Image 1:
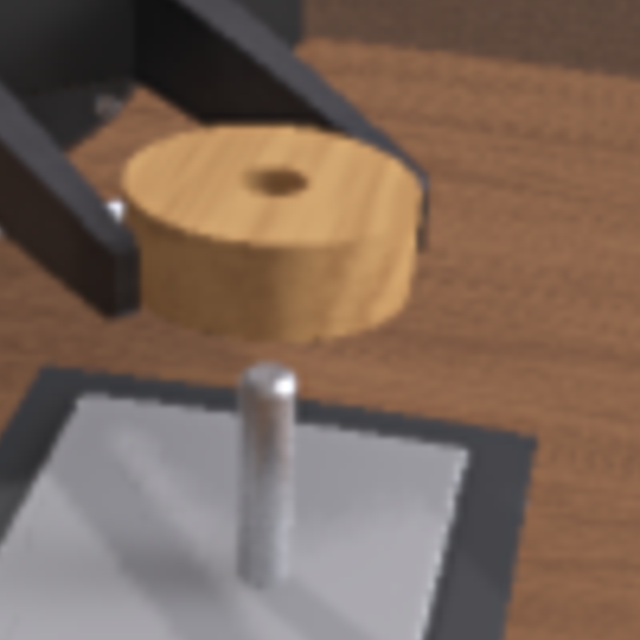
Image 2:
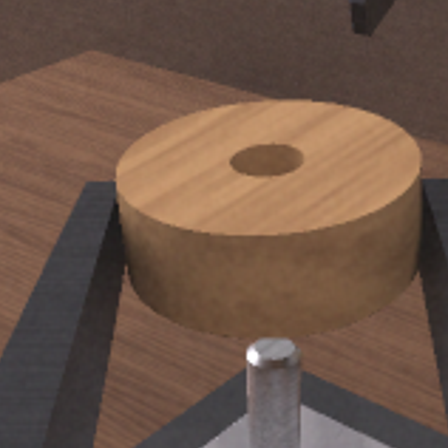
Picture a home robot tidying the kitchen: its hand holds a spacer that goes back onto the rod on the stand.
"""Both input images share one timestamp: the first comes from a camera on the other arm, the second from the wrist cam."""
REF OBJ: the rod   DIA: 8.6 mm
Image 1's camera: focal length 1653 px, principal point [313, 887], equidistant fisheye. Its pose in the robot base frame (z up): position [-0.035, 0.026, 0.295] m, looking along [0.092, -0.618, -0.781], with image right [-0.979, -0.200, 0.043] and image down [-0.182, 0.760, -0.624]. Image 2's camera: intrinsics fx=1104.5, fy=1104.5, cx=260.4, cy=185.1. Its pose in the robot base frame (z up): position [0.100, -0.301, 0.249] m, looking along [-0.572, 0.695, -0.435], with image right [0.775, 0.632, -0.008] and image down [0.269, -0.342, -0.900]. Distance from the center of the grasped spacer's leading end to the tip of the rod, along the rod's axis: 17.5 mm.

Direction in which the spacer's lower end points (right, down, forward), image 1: [-0.08, 0.66, 0.75]
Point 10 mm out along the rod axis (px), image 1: [270, 321]
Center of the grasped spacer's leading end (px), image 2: [273, 255]
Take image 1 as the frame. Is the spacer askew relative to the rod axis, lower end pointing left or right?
Left
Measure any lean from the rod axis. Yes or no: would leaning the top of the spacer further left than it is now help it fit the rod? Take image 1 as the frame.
yes
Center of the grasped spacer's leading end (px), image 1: [266, 274]
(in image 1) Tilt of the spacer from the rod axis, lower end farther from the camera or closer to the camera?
Closer
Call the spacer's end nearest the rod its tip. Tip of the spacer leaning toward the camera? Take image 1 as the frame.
Yes
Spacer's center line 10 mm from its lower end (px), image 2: [270, 196]
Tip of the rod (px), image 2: [274, 347]
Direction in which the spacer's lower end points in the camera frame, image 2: [0.06, 0.89, 0.45]
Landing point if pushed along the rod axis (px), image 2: [274, 354]
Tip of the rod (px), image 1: [268, 374]
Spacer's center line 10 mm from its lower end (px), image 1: [270, 215]
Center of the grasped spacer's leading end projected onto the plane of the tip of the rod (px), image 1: [263, 368]
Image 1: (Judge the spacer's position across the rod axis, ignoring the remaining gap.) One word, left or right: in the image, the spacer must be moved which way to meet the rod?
right
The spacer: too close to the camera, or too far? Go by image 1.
Too far
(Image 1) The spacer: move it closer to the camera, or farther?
Closer
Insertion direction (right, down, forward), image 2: [0.01, 0.90, 0.44]
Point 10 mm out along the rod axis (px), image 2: [273, 293]
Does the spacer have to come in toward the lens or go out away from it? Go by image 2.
out
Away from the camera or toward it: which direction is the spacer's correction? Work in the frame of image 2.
Away from the camera.
